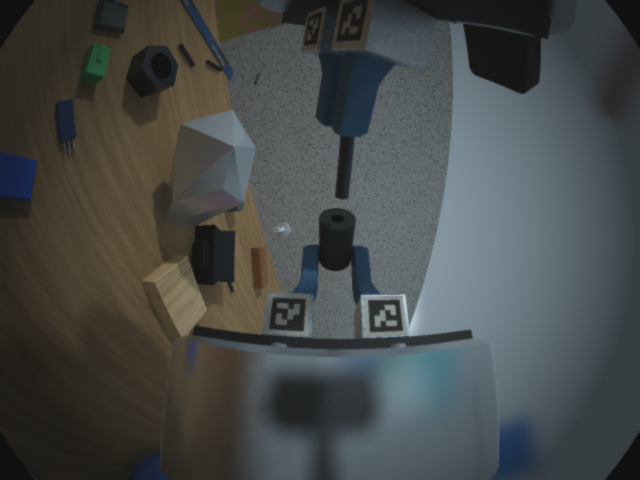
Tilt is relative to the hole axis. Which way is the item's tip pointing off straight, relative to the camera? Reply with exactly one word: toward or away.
toward
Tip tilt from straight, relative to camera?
13° toward the camera.
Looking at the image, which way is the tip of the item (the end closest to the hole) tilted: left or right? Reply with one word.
left
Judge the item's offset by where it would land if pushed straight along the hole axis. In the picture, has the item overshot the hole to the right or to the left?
It has overshot to the right.
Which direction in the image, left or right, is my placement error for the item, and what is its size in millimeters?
Right, 1 mm
